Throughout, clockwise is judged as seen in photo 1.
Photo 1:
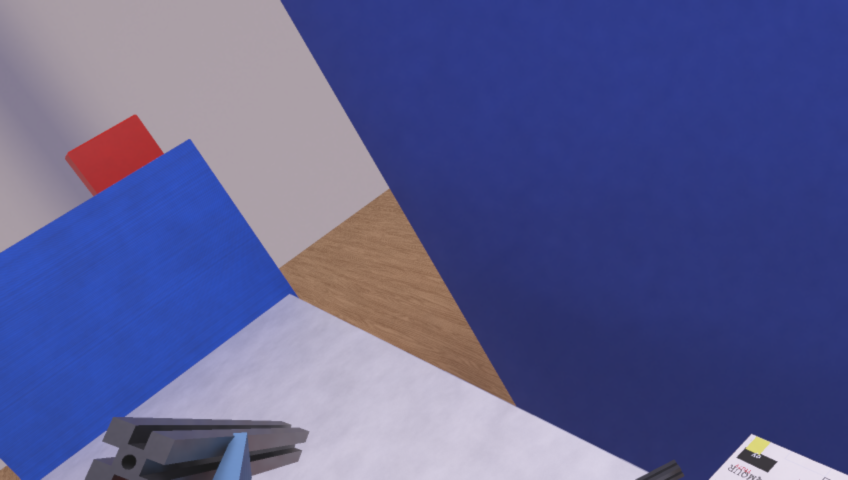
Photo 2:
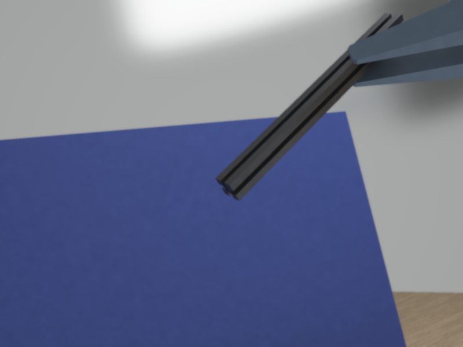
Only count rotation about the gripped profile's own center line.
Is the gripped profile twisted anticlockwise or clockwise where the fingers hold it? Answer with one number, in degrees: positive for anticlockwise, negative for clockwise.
-20
